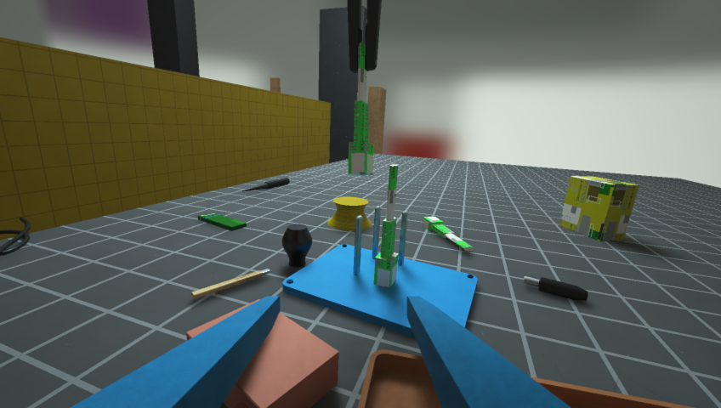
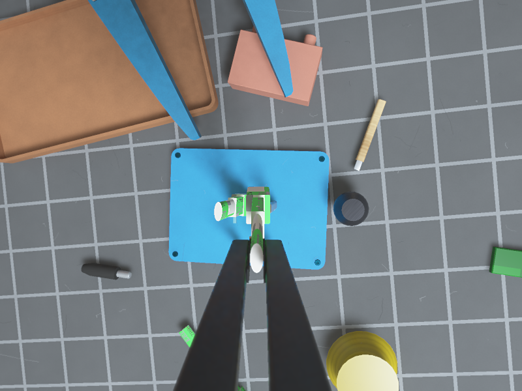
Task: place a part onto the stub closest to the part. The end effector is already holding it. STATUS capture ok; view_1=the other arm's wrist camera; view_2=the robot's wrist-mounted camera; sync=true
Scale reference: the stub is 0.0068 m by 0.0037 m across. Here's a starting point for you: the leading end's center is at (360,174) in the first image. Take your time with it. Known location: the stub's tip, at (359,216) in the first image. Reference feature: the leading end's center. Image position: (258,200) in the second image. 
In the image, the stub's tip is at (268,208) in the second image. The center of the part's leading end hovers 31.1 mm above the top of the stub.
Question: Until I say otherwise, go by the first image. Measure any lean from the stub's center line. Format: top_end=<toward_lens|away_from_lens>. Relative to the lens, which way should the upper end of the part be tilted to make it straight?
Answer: top_end=toward_lens

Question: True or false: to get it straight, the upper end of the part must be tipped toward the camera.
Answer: True
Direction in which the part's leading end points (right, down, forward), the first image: [-0.02, 1.00, 0.03]
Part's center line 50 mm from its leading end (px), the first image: (362,98)
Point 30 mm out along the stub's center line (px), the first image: (361,174)
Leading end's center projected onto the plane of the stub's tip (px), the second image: (264,198)

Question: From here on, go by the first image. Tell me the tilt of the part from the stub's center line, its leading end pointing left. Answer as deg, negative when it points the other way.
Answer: -2

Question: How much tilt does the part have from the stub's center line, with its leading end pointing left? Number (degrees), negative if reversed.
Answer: -2

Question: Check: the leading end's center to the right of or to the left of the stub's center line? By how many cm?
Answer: Left, 0.06 cm
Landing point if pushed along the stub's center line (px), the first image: (358,219)
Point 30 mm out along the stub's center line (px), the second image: (262,212)

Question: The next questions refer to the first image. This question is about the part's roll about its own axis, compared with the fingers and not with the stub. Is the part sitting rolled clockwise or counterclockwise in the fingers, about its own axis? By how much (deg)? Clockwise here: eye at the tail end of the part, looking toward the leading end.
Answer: 0 degrees

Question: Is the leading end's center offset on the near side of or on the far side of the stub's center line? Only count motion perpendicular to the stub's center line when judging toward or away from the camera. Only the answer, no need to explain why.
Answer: Near side
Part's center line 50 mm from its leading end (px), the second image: (257,227)
